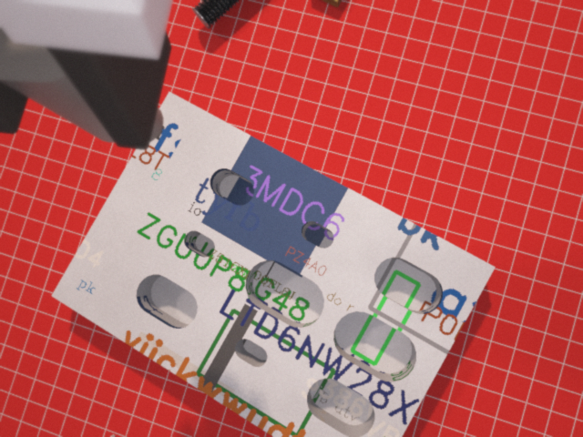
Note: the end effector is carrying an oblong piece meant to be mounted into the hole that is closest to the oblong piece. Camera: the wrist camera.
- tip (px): (127, 121)
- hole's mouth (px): (231, 186)
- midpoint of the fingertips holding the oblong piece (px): (84, 90)
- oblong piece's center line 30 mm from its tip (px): (35, 56)
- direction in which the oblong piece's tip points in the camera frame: [0.16, 0.15, 0.98]
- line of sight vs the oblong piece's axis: 33°
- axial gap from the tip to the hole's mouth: 75 mm
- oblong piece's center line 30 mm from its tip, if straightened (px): (42, 66)
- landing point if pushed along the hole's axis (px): (218, 181)
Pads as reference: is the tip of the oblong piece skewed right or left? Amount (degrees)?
right, 8°
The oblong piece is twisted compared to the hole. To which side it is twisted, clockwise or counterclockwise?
Counterclockwise
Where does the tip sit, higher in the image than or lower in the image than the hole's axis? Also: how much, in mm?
higher, 2 mm
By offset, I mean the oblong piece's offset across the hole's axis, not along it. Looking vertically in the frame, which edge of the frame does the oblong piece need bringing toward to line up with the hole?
The bottom edge
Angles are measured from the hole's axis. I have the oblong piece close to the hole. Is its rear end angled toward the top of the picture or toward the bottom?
Top
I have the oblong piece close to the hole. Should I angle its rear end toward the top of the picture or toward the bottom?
Bottom
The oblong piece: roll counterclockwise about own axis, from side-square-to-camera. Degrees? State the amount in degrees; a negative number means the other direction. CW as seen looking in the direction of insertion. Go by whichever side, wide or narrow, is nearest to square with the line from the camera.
+29
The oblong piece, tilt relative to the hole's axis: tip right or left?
right
